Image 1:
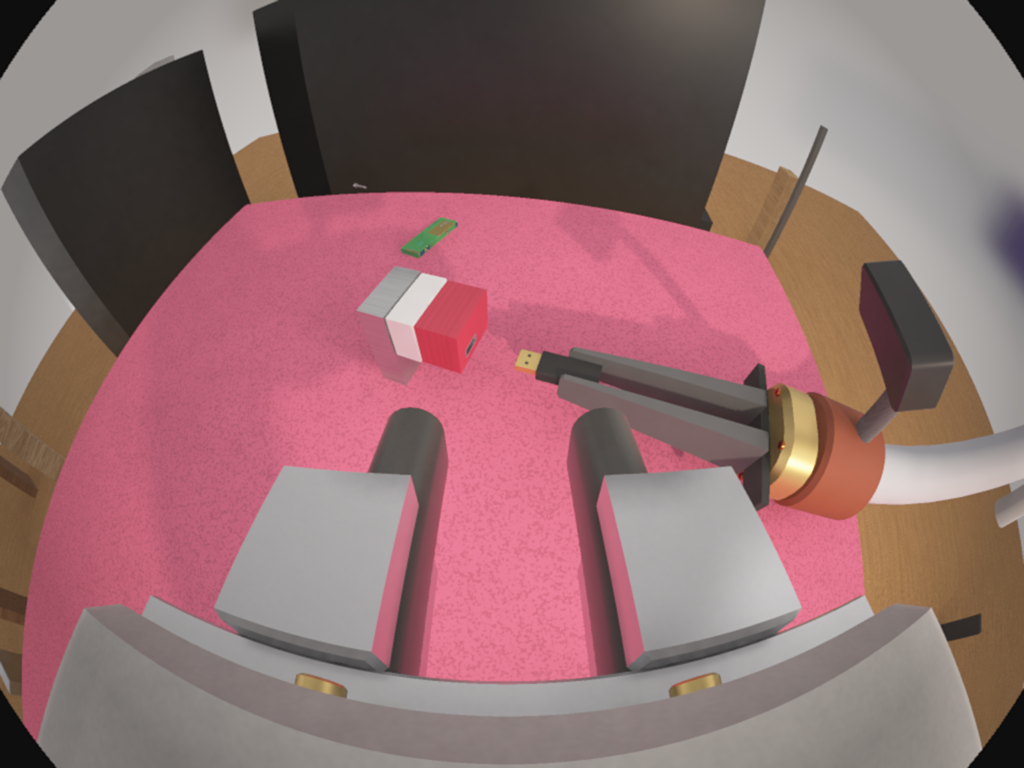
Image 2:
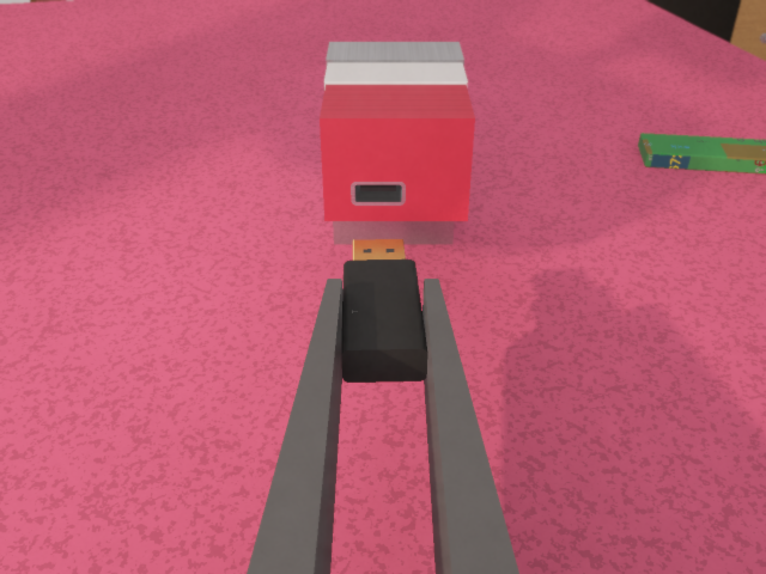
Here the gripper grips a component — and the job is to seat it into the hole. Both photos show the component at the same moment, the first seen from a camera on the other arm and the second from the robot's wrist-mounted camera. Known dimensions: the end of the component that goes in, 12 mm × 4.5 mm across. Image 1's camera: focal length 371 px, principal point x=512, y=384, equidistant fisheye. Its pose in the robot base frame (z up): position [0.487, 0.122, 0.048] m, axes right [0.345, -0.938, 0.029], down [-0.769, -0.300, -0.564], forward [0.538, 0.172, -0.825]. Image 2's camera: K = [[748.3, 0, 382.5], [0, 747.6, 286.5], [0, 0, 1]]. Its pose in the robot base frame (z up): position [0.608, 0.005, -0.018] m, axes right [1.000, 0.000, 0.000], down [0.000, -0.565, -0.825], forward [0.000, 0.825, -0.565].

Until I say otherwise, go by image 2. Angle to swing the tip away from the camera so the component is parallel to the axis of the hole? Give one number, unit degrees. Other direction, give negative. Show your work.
Tip at x=378, y=247
30 mm back along its center line: x=382, y=319
If it were straight, that would be at x=377, y=323
The difference has a component of 4.1 px nearer to the camera
At about 3.91 px/mm, that's 4.1 / 3.91 = 1.0 mm
Its tail end leans asin(1.0 / 30) = 2° that way, so its tip points further from the camera
So: -2
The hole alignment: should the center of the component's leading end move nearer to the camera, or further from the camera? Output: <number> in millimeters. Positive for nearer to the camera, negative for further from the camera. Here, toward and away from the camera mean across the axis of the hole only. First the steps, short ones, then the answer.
Image 2: tip at x=378, y=247, hole at x=378, y=193
Image 1: tip at x=517, y=359, hole at x=471, y=345
Let g be the gap along the axis, d the offset away from image 2's camera, and s the offset to the right in image 2
s ≈ 0.1 mm
In image 2 it looks 12.7 mm out along the axis: 0.46 g + 0.89 d = 12.7
In image 1 it looks 26.5 mm out along the axis: 0.95 g + 0.24 d + 0.19 s = 26.5
Solving: g = 27.9 mm, d = -0.2 mm
So: -0.2
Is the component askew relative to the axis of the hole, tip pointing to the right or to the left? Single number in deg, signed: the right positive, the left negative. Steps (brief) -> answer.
Tip at x=378, y=247
30 mm back along its center line: x=382, y=319
If it were straight, that would be at x=377, y=323
The difference has a component of 4.8 px to the right
At about 4.9 px/mm, that's 4.8 / 4.9 = 1.0 mm
Its tail end leans asin(1.0 / 30) = 2° that way, so its tip points to the left
So: -2
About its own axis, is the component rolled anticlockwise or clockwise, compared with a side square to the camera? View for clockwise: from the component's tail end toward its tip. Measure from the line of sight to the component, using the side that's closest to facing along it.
Clockwise
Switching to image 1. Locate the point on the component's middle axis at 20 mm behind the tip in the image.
x=553, y=368
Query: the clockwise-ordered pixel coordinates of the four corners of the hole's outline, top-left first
x=475, y=334, x=475, y=340, x=466, y=356, x=466, y=350
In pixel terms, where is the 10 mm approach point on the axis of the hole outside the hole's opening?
x=487, y=350
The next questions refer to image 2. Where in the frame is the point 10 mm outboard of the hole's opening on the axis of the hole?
x=378, y=211
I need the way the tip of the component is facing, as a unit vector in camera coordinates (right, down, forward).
[-0.03, -0.54, 0.84]
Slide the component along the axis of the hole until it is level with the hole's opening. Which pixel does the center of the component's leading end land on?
x=378, y=193
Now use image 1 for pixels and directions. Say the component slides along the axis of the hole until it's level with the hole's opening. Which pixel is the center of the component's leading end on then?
x=471, y=345
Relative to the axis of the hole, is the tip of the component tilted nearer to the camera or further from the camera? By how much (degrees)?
0°
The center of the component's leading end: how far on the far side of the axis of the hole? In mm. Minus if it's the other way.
0.0
